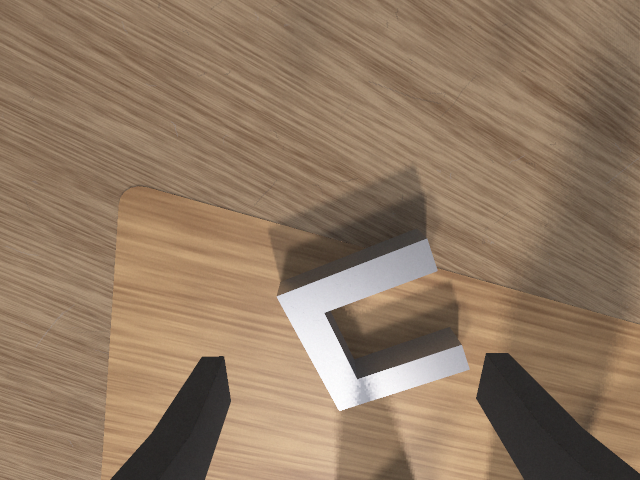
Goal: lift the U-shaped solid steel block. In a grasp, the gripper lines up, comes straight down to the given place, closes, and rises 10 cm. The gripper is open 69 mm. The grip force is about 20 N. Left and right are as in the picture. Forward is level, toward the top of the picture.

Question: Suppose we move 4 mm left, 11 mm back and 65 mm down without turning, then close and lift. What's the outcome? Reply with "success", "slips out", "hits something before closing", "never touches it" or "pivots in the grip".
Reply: success

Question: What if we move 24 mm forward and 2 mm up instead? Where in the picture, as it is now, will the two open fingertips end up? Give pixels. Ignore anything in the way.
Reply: [213, 307] and [505, 303]

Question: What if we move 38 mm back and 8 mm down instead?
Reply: [246, 447] and [448, 445]

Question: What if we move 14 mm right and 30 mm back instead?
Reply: [283, 456] and [507, 454]

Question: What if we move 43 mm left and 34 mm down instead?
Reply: [141, 310] and [323, 308]

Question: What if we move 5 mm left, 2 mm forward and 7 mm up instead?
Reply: [199, 394] and [476, 391]

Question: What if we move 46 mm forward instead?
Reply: [205, 215] and [519, 210]

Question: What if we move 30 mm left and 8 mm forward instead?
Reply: [112, 355] and [373, 352]

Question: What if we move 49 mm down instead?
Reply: [261, 289] and [421, 287]
